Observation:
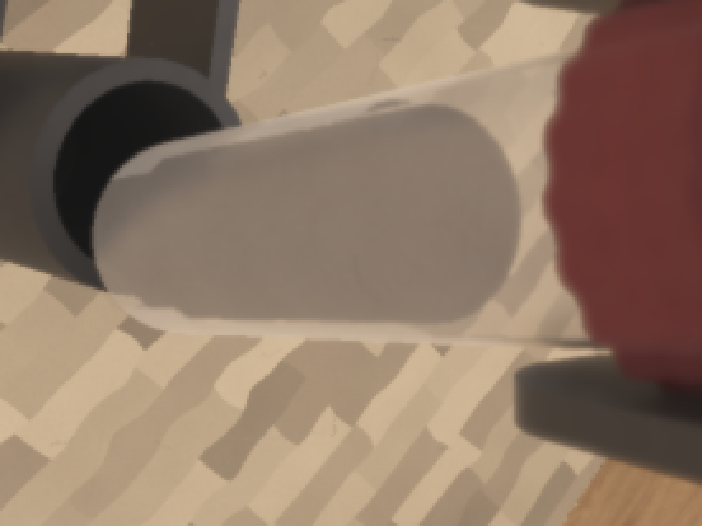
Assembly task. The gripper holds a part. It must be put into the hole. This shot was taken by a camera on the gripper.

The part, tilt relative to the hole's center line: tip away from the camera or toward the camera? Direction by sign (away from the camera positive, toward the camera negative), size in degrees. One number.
9

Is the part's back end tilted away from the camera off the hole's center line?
no

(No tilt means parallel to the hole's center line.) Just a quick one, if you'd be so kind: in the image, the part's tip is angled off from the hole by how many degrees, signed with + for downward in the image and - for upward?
+9°

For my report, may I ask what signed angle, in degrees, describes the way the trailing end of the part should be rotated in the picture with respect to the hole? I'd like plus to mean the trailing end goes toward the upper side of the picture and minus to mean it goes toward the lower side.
-9°

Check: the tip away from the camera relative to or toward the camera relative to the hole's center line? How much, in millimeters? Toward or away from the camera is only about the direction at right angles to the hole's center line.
away, 4.4 mm

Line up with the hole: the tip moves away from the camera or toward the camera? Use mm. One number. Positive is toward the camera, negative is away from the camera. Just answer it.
4.4

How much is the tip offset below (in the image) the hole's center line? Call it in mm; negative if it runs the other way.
6.6

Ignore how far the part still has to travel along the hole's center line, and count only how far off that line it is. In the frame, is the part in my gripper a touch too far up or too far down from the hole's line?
down

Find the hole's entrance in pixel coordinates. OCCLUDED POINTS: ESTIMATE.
(149, 177)

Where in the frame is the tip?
(186, 236)

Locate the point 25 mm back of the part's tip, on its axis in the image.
(287, 227)

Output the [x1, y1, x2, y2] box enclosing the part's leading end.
[100, 152, 263, 323]

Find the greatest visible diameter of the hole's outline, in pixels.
195 px

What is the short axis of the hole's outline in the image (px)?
176 px

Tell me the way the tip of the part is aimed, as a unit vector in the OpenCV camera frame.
[-0.71, 0.09, 0.70]

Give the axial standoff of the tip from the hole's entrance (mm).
4.6 mm

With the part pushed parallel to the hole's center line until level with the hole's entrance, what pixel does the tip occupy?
(166, 232)

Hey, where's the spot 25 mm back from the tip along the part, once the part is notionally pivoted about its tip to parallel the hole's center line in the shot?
(309, 265)

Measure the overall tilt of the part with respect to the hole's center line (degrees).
13°
